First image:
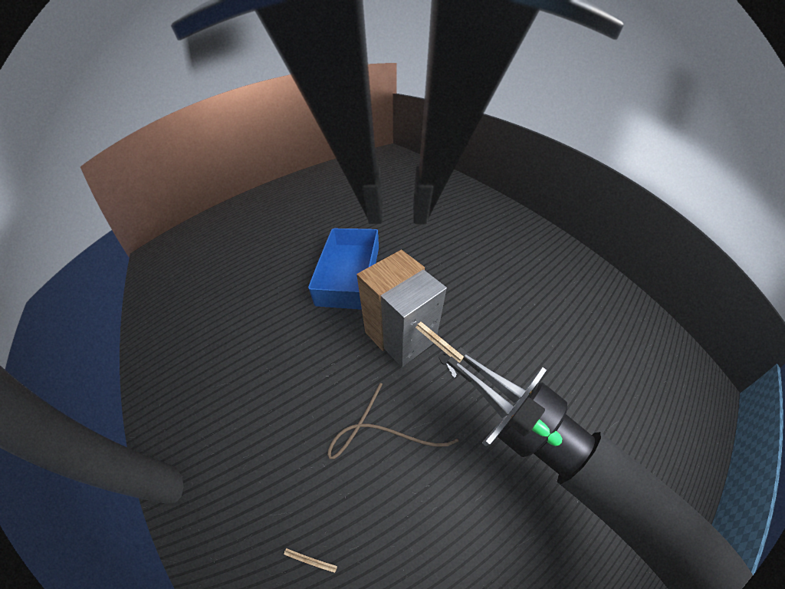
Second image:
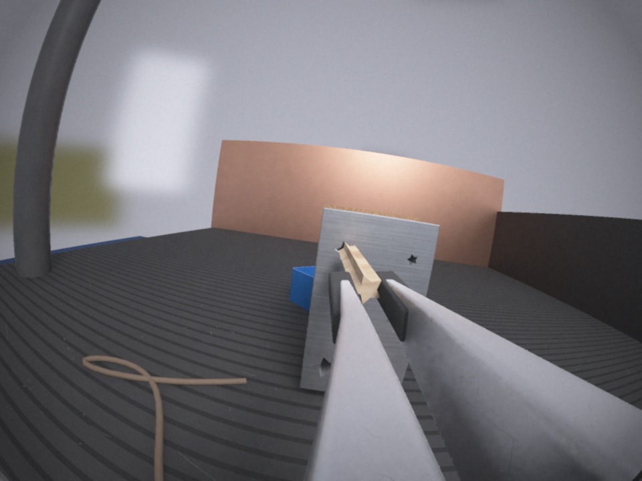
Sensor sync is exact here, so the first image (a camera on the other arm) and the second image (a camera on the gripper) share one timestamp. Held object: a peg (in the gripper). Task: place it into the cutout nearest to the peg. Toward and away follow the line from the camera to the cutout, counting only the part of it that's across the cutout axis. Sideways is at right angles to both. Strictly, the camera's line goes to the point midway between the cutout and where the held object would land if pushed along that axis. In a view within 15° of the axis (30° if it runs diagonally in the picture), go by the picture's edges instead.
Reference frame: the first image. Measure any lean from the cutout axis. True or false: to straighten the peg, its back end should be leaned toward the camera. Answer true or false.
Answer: true
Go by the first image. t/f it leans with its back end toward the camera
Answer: false
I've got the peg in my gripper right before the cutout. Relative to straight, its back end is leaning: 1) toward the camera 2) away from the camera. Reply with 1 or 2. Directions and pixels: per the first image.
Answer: 2
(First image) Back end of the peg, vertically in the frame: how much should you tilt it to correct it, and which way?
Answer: 3°, down
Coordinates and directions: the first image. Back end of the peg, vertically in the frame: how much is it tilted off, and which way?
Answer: 3°, up
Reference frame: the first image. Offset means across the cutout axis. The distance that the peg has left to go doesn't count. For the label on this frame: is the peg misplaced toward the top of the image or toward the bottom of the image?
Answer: Top
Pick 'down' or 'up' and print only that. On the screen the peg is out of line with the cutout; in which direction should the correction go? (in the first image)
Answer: down
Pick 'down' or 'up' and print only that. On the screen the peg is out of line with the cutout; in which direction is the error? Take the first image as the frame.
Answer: up
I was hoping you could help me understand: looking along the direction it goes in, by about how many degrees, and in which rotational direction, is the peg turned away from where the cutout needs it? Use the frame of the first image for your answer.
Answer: 8° counterclockwise
